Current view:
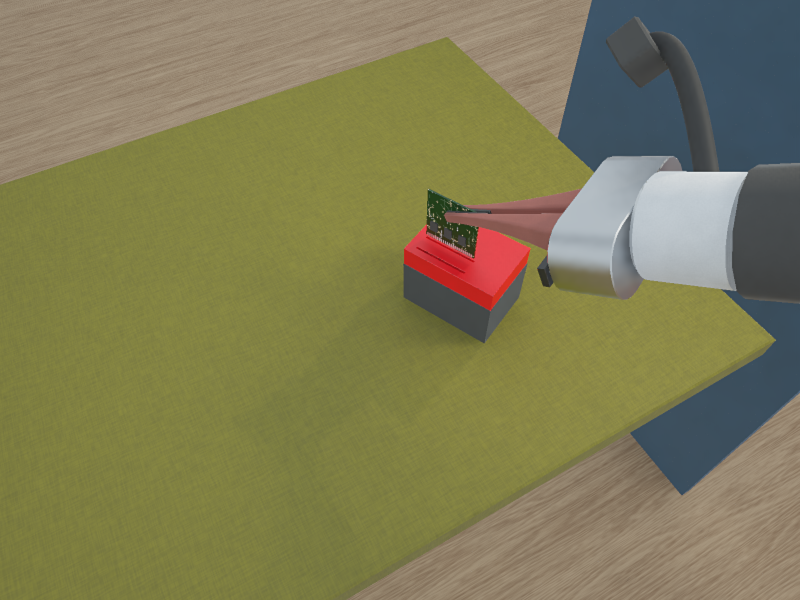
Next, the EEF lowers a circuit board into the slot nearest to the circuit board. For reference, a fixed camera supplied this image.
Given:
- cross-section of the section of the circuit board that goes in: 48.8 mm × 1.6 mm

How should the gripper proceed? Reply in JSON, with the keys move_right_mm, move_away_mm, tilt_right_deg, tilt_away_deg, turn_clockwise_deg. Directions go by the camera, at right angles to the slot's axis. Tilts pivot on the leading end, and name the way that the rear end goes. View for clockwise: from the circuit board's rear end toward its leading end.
{"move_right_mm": 0.0, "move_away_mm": 0.0, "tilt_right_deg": 0, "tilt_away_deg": 0, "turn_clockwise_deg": 0}
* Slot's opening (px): [449, 248]
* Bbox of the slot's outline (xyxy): [425, 236, 474, 262]
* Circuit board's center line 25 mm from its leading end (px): [451, 226]
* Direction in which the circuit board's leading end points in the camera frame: [0.02, 0.58, 0.81]
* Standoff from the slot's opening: 4.1 mm
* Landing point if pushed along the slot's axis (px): [449, 249]
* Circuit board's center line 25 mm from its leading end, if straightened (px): [451, 226]
